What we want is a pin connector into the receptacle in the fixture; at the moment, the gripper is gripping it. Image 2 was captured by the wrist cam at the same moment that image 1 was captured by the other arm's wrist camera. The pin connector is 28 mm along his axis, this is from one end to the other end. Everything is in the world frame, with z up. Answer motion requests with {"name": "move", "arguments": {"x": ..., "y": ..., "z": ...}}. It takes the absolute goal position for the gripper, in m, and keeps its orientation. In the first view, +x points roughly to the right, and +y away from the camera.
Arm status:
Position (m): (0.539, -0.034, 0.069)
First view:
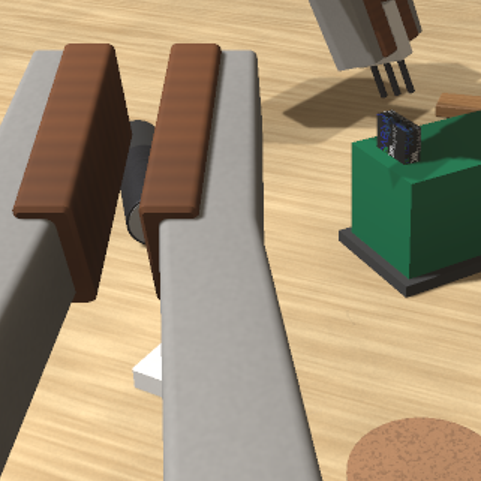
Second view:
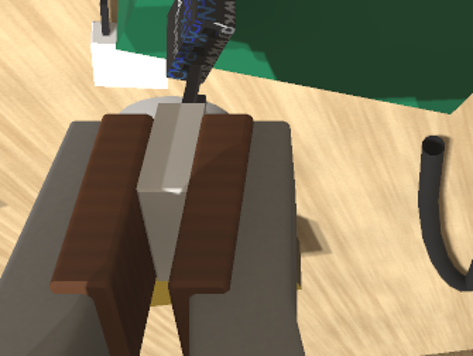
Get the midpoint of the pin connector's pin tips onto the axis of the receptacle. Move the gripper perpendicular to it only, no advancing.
{"name": "move", "arguments": {"x": 0.539, "y": -0.035, "z": 0.069}}
